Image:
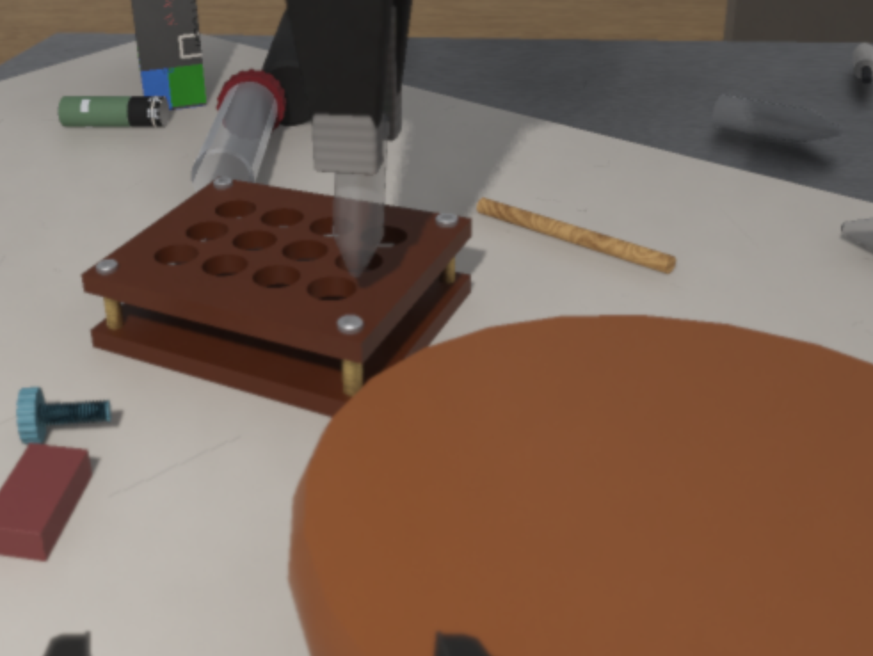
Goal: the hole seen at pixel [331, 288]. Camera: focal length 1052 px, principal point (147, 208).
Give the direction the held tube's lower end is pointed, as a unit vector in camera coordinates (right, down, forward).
[0.03, 0.93, 0.36]
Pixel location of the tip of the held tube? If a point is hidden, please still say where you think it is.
(356, 274)
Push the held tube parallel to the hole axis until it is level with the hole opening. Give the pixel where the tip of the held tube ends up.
(357, 300)
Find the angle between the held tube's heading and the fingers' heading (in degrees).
5.9°
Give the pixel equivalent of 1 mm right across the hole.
3.8
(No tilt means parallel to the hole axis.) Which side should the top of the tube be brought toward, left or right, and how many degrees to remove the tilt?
Left, 4.3°
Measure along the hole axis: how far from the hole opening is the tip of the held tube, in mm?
7.6 mm
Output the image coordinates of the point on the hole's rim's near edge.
(331, 300)
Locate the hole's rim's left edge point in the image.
(306, 289)
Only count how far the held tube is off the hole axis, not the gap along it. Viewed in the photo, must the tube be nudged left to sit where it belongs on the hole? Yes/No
Yes
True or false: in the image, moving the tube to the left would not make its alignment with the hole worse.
True
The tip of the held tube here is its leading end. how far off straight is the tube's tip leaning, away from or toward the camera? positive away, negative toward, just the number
-4.2°
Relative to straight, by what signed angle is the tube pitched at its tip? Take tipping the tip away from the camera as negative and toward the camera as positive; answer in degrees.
+4.2°
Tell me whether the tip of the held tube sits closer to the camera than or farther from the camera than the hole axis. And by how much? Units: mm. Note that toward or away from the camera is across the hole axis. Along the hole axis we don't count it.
closer, 6.6 mm
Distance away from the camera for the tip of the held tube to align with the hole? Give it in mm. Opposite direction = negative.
6.6
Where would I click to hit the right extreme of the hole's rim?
(356, 287)
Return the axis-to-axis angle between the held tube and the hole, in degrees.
6.0°
